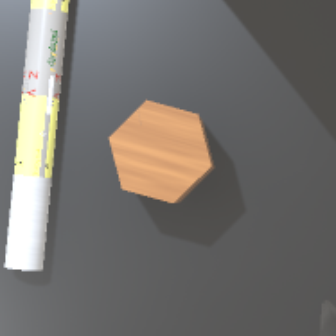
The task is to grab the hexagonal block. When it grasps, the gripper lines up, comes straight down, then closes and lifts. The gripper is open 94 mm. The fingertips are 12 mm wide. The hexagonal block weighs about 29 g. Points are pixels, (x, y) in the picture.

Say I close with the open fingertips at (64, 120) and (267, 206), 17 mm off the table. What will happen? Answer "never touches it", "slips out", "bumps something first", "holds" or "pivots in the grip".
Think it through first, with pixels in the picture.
Way in: clear.
The fingers overlap it by 24 mm from their tips.
Width at the pads: 41 mm
Once gripped, the pads press on it about 10° from head-on.
Weight: about 29 g
Center of mass: (164, 153), 3 mm horizontally from the middle of where it's gripped
The pads can hold that.
Answer: holds
